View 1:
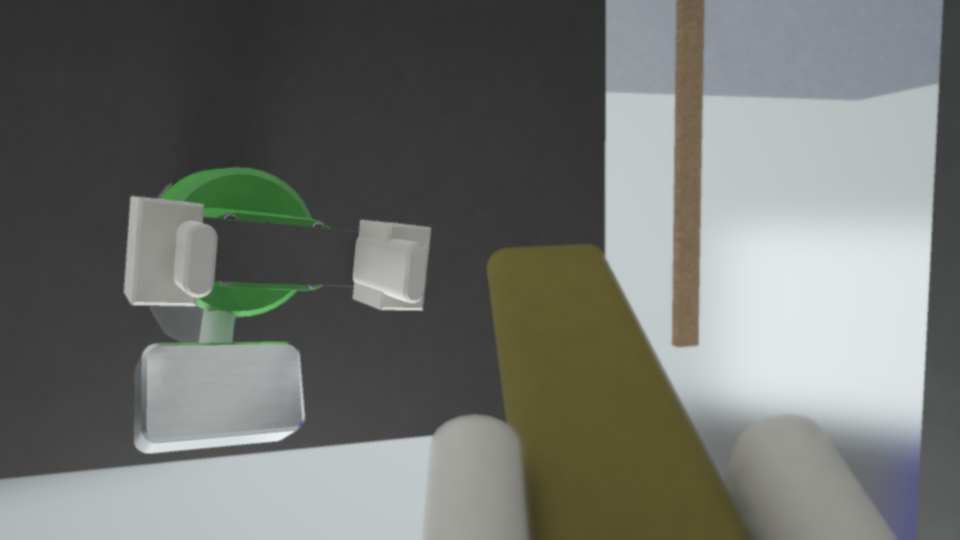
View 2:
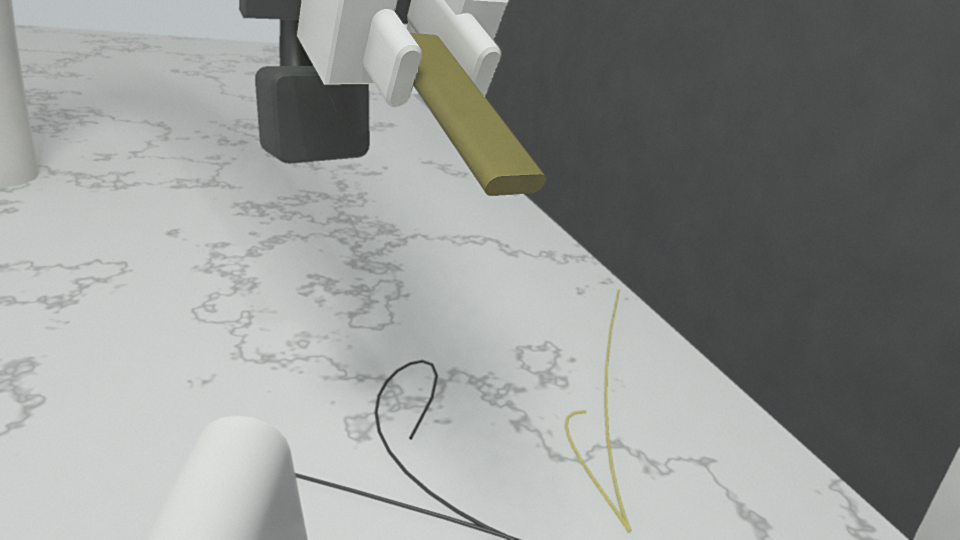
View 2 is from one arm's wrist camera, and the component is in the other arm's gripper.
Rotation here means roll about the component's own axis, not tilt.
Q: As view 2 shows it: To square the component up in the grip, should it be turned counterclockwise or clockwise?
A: Counterclockwise
